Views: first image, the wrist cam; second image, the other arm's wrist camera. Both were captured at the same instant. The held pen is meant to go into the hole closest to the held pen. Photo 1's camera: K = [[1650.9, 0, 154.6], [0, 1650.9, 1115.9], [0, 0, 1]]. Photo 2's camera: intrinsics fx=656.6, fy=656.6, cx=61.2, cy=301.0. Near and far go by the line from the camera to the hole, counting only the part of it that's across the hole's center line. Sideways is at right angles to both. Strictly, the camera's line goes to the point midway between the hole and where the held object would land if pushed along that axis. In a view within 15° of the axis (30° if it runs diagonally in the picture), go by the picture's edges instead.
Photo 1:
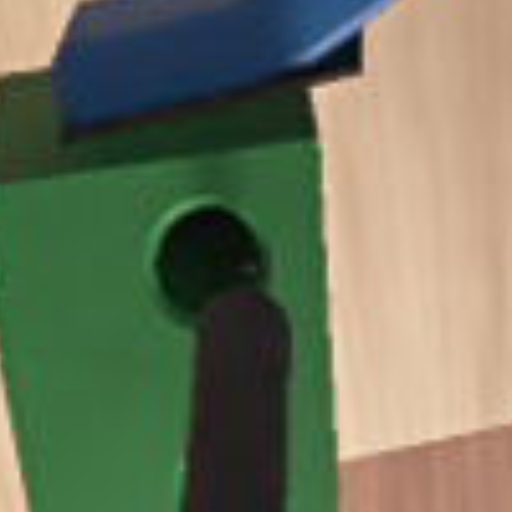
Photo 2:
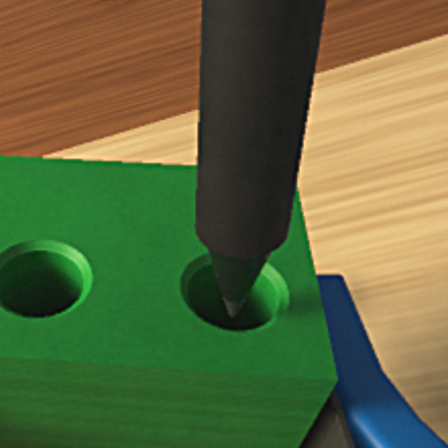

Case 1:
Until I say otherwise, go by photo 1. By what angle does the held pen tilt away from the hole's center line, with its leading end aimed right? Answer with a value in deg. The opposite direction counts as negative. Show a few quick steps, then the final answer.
Leading end at (247, 267)
30 mm back along its center line: (237, 444)
If it were straight, that would be at (258, 400)
The difference has a component of 24.4 px left
At about 11.87 px/mm, that's 24.4 / 11.87 = 2.1 mm
Its back end leans asin(2.1 / 30) = 4° that way, so its leading end points right
Answer: 4
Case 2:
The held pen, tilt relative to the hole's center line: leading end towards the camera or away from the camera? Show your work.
Leading end at (247, 267)
30 mm back along its center line: (237, 444)
If it were straight, that would be at (258, 400)
The difference has a component of 43.5 px away from the camera
At about 11.7 px/mm, that's 43.5 / 11.7 = 3.7 mm
Its back end leans asin(3.7 / 30) = 7° that way, so its leading end points towards the camera
Answer: Towards
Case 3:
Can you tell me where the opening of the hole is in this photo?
(208, 266)
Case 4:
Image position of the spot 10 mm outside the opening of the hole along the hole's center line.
(210, 307)
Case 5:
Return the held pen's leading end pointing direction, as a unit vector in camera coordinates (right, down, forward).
[0.06, -0.81, 0.59]
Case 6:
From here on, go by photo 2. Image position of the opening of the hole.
(234, 289)
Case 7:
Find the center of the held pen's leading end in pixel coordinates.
(233, 313)
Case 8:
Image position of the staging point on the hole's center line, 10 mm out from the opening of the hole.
(253, 226)
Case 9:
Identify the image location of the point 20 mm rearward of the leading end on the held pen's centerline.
(247, 160)
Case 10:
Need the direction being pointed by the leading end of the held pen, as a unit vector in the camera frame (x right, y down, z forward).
[0.12, 0.69, 0.71]
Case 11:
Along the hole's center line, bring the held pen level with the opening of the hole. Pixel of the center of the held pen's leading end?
(232, 314)
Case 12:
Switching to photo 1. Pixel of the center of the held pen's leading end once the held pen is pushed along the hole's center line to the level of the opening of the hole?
(247, 266)
